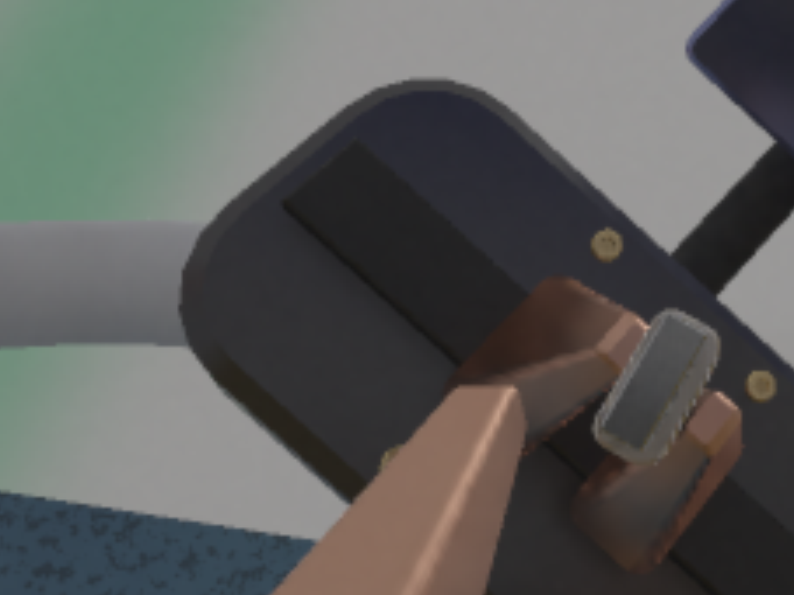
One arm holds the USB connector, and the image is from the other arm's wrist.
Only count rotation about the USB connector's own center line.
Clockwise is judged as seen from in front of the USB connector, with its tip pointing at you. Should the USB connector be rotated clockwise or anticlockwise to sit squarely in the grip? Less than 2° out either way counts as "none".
clockwise

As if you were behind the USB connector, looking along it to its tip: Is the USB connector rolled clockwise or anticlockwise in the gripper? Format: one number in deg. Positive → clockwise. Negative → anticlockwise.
12

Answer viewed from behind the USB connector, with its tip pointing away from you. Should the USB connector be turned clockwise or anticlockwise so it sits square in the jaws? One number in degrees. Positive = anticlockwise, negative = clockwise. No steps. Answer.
12
